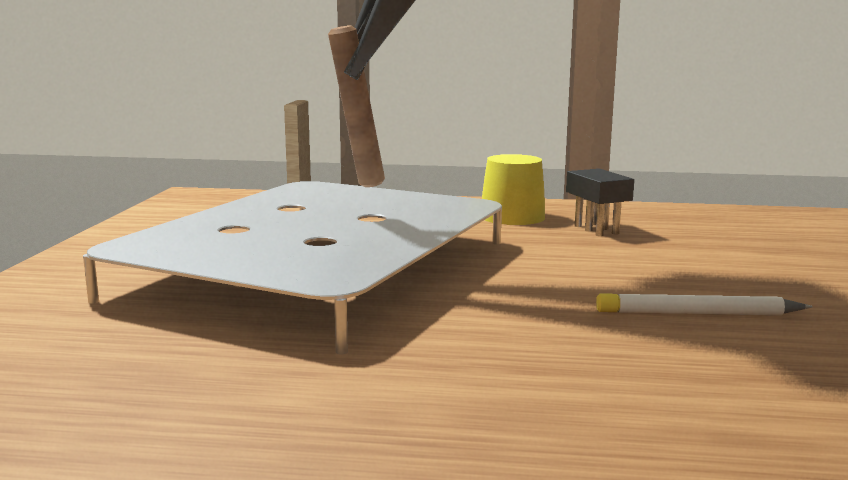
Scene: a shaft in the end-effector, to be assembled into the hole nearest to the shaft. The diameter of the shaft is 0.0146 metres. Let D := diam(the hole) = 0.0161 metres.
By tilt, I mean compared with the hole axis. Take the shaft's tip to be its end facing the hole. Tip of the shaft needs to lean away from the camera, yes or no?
No
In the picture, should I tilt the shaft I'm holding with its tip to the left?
Yes
